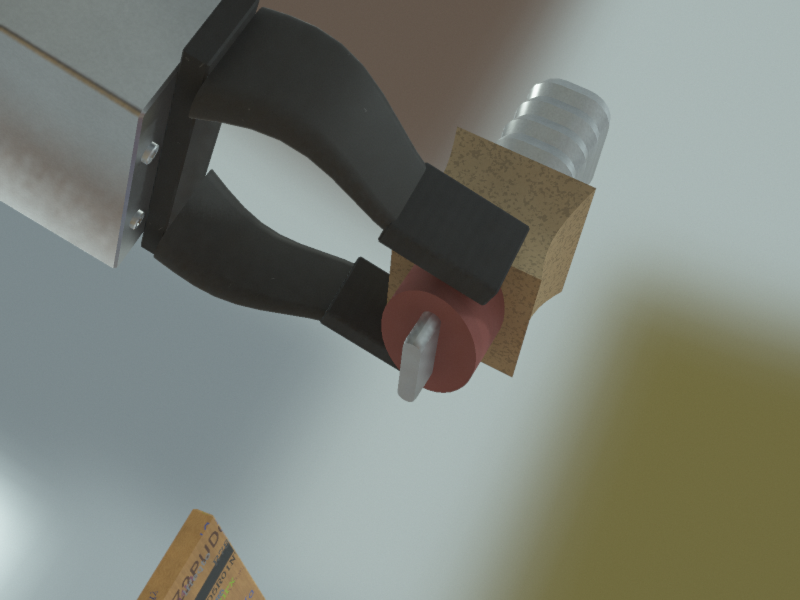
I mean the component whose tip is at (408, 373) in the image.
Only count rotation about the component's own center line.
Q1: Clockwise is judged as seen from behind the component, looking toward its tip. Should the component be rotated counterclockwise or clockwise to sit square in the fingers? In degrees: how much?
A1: 18° counterclockwise
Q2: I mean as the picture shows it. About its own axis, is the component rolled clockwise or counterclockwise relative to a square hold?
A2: Counterclockwise
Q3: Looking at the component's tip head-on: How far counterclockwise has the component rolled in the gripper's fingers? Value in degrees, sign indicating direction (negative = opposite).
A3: 18
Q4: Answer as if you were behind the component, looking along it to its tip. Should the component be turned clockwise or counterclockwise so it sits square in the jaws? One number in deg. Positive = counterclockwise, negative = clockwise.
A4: 18
